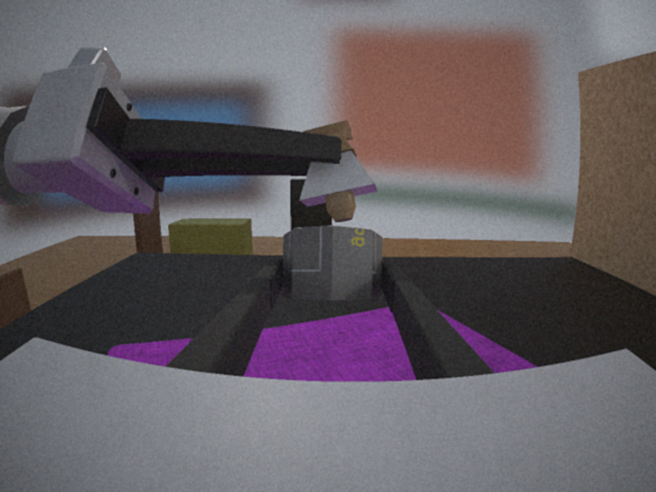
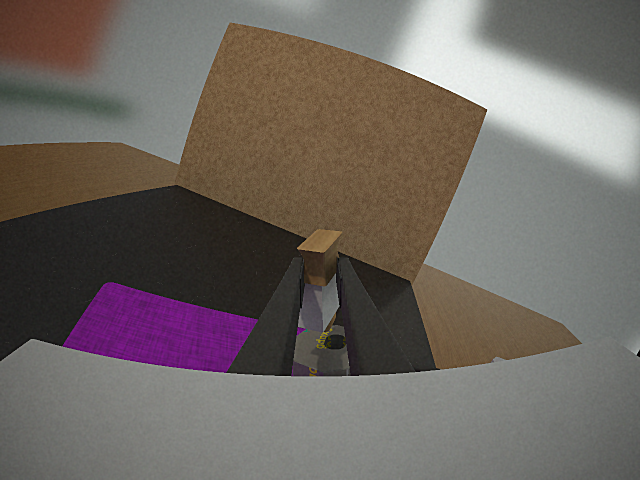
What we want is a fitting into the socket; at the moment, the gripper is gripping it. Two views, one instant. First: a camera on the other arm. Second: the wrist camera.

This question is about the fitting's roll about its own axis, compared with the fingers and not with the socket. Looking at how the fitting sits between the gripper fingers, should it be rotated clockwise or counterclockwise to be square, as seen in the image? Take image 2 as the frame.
Counterclockwise

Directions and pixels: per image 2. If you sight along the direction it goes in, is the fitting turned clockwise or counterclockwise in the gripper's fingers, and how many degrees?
Clockwise, 22.4 degrees

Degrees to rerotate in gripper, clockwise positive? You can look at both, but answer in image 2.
-22.4°

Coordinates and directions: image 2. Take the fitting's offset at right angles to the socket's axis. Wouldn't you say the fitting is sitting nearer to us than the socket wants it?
No

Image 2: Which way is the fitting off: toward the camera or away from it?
Away from the camera, 2.2 mm.

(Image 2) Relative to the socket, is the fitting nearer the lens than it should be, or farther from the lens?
Farther

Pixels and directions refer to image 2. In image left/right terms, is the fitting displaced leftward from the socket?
Yes

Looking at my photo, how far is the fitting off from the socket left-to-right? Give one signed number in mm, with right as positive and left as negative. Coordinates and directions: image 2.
-6.1 mm

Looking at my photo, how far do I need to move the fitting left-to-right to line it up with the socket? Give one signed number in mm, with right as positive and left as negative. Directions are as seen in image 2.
+6.1 mm

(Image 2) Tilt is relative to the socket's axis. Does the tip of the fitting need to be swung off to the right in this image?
No.

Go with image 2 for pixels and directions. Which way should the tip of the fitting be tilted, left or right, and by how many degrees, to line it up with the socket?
Left, 2.1 degrees

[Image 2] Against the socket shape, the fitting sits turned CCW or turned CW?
CW

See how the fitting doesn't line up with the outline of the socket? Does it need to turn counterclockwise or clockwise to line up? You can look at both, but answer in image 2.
counterclockwise

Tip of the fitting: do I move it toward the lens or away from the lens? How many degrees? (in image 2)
Toward the lens, 10.0°

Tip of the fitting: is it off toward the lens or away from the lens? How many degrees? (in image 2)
Away from the lens, 10.0°

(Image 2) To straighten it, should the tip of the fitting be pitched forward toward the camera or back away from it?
The tip should be pitched forward toward the camera.
